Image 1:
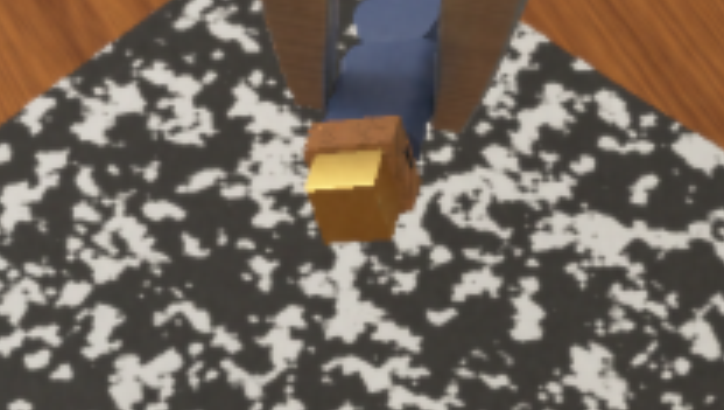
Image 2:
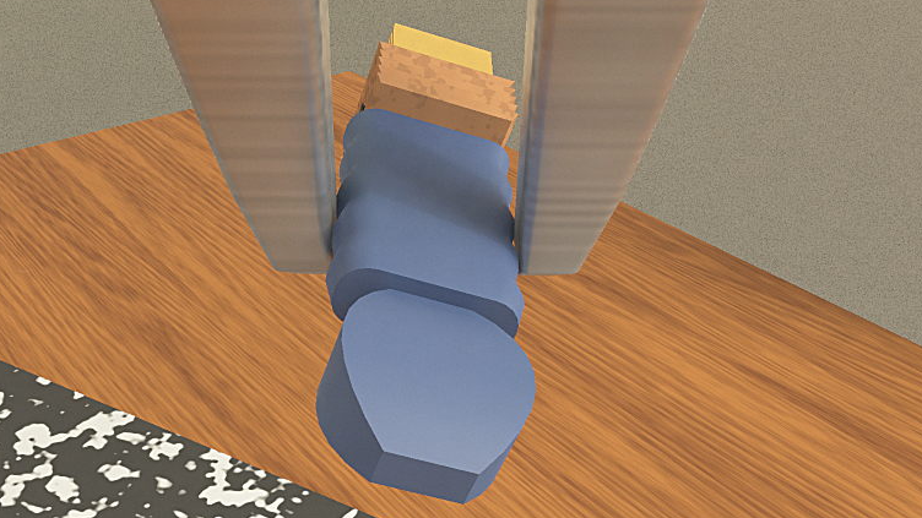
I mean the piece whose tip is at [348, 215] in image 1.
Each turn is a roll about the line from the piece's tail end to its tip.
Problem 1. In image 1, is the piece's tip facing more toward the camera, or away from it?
toward
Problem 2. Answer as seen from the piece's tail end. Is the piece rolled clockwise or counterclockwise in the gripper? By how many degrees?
clockwise, 18.3°
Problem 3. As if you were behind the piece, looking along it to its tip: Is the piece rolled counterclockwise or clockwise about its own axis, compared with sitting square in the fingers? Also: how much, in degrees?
clockwise, 18.3°
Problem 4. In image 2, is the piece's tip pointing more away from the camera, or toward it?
away
